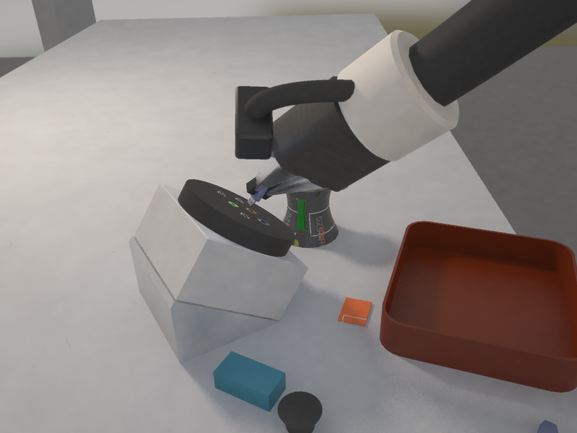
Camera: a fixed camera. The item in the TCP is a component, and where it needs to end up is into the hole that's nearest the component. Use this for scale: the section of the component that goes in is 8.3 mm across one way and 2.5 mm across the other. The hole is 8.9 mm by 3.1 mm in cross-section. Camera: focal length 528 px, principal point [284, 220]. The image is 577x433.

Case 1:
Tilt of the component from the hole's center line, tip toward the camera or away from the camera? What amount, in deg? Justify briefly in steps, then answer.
If it were straight, the component would be seen about 79° from end-on
It's seen about 72° from end-on
Its rear end leans 79 - 72 = 7° toward the camera, so its tip points away from the camera
=> Away, 7°
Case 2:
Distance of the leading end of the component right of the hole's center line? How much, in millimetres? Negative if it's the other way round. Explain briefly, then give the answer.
Tip at [249, 204], hole at [245, 215]
Gap along the axis ≈ 10.0 mm
Pushed straight in, it lands at [244, 215]
Its miss has a component of 1.2 px left
Scale that way ≈ 1.21 px/mm
Offset = 1.2 / 1.21 = 1.0 mm
=> -1.0
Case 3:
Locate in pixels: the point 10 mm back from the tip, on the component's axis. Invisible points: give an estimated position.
[256, 194]
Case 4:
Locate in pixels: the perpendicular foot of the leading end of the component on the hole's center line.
[250, 205]
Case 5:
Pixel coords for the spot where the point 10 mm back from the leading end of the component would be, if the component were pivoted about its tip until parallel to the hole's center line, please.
[255, 194]
